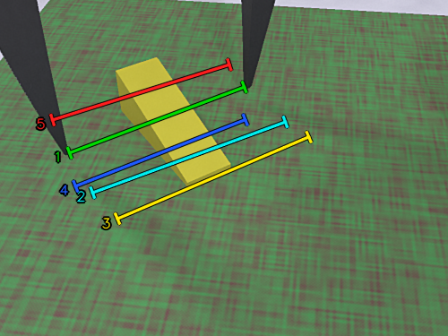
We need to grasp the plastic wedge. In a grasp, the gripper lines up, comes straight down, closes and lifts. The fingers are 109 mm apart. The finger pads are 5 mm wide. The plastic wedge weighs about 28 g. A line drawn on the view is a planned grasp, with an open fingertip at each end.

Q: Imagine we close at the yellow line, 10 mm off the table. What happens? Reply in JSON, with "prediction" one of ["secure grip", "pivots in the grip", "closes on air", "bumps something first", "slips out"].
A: {"prediction": "closes on air"}
